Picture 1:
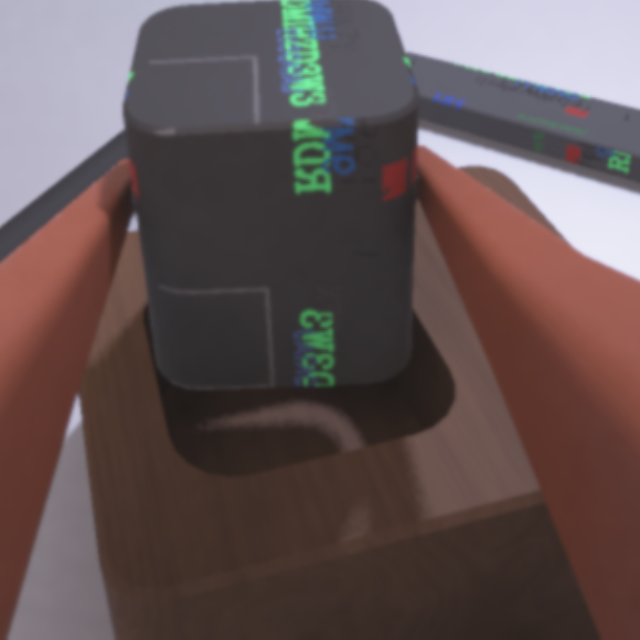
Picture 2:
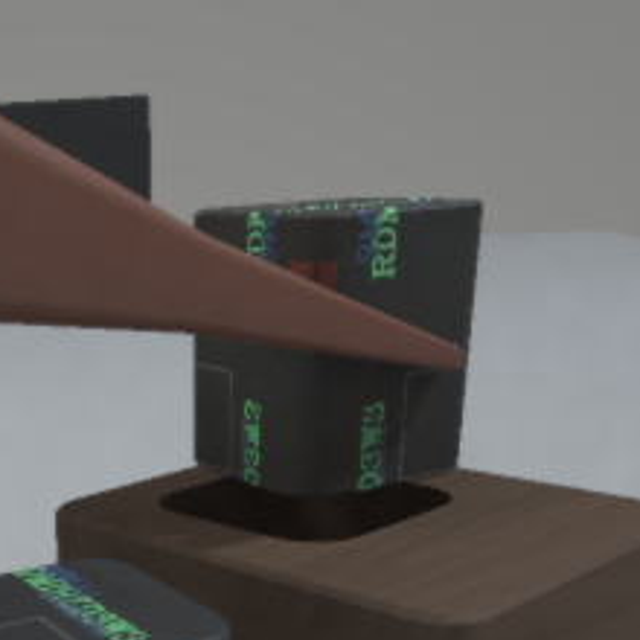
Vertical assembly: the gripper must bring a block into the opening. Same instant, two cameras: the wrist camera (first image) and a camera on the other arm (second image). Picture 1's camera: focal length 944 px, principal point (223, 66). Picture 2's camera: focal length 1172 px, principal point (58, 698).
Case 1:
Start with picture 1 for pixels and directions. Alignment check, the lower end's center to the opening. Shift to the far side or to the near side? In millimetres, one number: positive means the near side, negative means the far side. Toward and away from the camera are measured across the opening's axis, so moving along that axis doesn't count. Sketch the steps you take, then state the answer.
Picture 1: lower end at (279, 298), opening at (289, 345)
Picture 2: lower end at (321, 464), opening at (303, 498)
Let g be the gap along the axis, d the offset away from picture 1's camera, and s the offset to the right in picture 1
s ≈ -1.3 mm
In picture 1 it looks 7.9 mm out along the axis: 0.72 g + 0.7 d = 7.9
In picture 2 it looks 3.4 mm across the axis (right is positive): 0.8 d + 0.6 s = 3.4
Solving: g = 5.9 mm, d = 5.2 mm
So: 5.2

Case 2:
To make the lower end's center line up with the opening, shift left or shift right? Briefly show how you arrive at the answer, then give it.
Lower end at (279, 298), opening at (289, 345)
Gap along the axis ≈ 5.8 mm
Pushed straight in, it lands at (281, 323)
Its miss has a component of 7.7 px left
Scale that way ≈ 5.7 px/mm
Offset = 7.7 / 5.7 = 1.4 mm
So: right

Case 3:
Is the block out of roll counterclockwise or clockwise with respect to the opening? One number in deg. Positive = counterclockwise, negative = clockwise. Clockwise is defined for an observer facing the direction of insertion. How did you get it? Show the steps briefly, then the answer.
Across its lower end, its midline runs from (166, 303) to (394, 294)
Matched to the opening, that would run from (167, 322) to (387, 275)
So it's rolled about 14° clockwise
So: -14
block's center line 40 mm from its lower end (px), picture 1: (269, 101)
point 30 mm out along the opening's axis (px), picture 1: (283, 204)
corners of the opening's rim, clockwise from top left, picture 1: (134, 285), (370, 236), (479, 418), (181, 492)
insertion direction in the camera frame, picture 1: [0.07, 0.88, 0.47]
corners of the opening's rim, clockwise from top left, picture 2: (135, 502), (287, 459), (475, 495), (322, 550)
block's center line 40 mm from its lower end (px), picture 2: (331, 253)
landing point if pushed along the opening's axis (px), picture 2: (320, 493)

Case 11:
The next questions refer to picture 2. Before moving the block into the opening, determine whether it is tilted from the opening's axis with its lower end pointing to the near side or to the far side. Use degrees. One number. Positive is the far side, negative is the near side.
0
